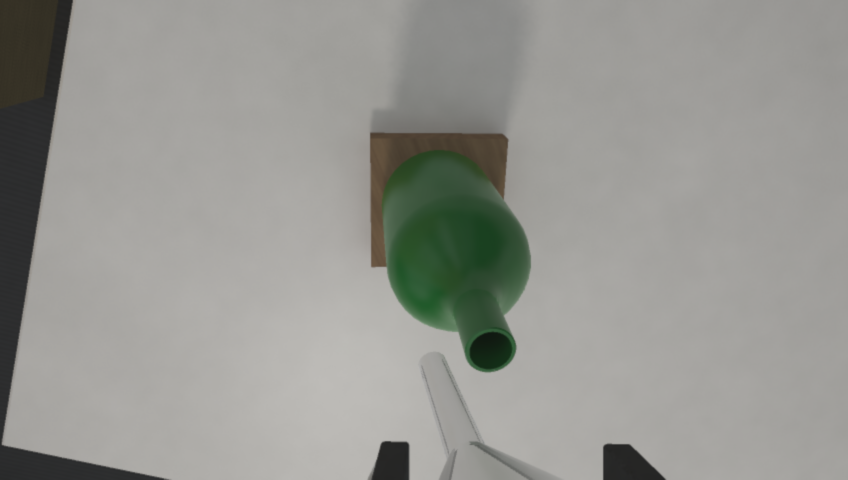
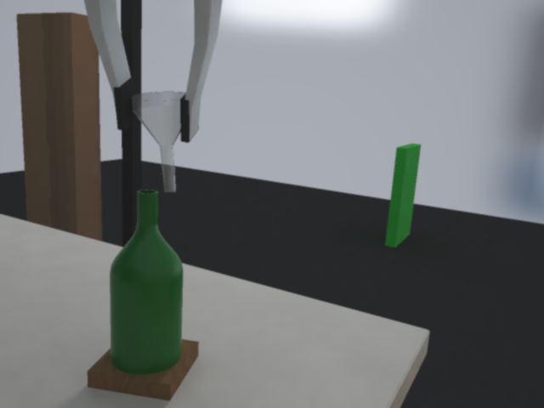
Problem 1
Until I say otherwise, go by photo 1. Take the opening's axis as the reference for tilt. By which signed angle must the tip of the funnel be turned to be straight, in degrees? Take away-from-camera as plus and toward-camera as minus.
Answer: +9°

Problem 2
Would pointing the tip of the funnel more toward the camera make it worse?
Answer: Yes

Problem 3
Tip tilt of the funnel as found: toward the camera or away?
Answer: As found, the tip is tilted 9° toward the camera.

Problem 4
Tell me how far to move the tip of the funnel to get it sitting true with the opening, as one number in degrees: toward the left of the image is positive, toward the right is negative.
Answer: -6°

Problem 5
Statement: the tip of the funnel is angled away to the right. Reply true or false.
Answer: false

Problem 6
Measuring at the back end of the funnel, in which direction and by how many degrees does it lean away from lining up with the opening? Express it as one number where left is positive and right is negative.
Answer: -6°

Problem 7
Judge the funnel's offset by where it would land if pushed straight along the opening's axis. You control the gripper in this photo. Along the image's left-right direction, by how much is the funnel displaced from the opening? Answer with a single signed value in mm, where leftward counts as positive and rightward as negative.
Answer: +17.4 mm

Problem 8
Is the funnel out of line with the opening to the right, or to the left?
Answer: left

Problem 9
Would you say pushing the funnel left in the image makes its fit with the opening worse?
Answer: Yes
